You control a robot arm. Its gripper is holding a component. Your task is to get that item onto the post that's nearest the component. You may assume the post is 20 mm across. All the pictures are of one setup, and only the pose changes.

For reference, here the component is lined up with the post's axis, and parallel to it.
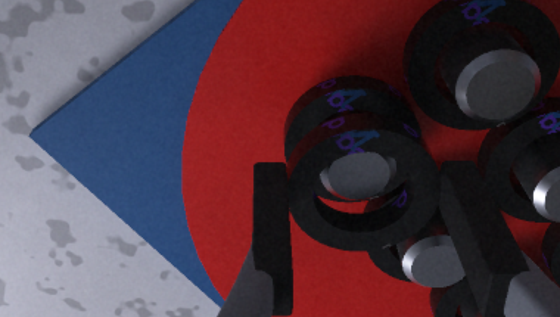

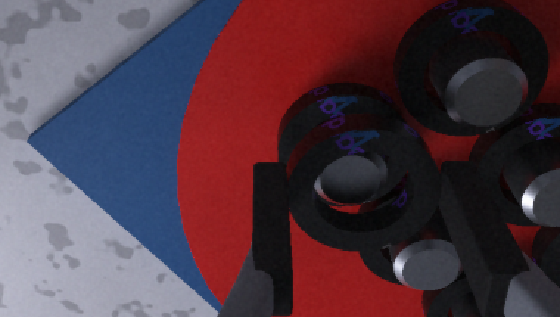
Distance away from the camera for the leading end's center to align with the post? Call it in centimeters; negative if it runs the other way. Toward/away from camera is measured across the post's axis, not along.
0.25
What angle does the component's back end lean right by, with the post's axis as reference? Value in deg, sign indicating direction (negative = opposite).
0
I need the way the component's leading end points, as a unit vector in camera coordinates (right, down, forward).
[0.05, -0.47, 0.88]

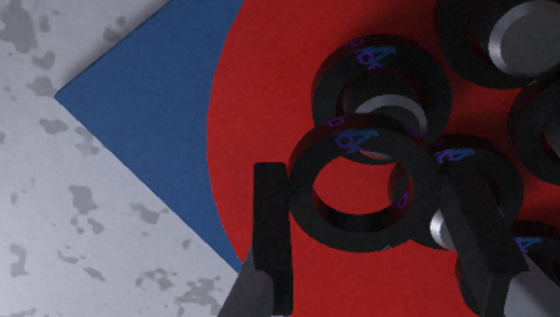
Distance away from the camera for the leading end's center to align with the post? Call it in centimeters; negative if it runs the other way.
-0.82
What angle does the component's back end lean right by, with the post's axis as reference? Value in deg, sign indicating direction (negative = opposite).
-1
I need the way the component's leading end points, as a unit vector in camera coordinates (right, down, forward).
[0.09, -0.45, 0.89]
